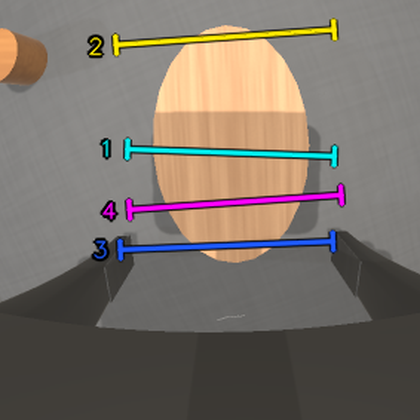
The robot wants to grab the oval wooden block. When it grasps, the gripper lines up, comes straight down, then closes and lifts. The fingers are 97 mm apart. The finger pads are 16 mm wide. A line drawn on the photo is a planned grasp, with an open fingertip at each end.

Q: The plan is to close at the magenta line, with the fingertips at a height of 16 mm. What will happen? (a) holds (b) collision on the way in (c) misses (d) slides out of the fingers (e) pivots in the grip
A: a
